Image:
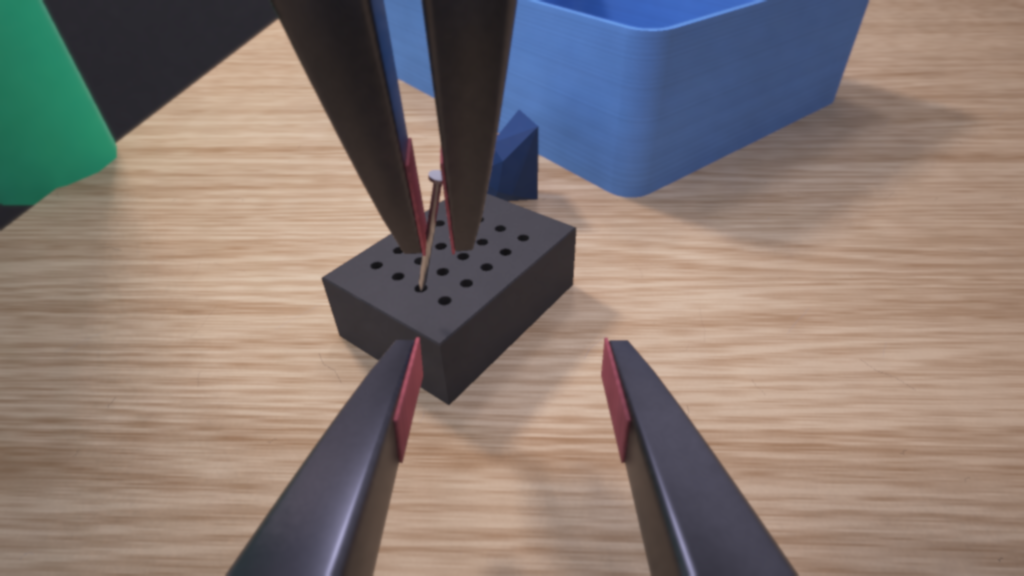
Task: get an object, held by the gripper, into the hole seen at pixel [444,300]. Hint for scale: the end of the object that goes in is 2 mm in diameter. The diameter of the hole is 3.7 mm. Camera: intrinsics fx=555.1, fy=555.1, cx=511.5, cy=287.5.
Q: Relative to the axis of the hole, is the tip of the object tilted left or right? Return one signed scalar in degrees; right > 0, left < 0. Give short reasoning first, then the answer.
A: Tip at (421, 290)
30 mm back along its center line: (436, 190)
If it were straight, that would be at (403, 187)
The difference has a component of 32.1 px right
At about 4.54 px/mm, that's 32.1 / 4.54 = 7.1 mm
Its upper end leans asin(7.1 / 30) = 14° that way, so its tip points left
So: -14
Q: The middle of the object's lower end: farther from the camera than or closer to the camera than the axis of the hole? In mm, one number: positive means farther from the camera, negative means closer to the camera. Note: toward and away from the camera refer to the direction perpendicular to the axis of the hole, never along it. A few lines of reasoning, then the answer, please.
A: Tip at (421, 290), hole at (444, 300)
Gap along the axis ≈ 7.9 mm
Pushed straight in, it lands at (425, 313)
Its miss has a component of 9.7 px closer to the camera
Scale that way ≈ 2.45 px/mm
Offset = 9.7 / 2.45 = 4.0 mm
So: -4.0
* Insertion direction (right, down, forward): [0.02, 0.76, 0.64]
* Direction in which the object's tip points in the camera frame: [-0.22, 0.75, 0.63]
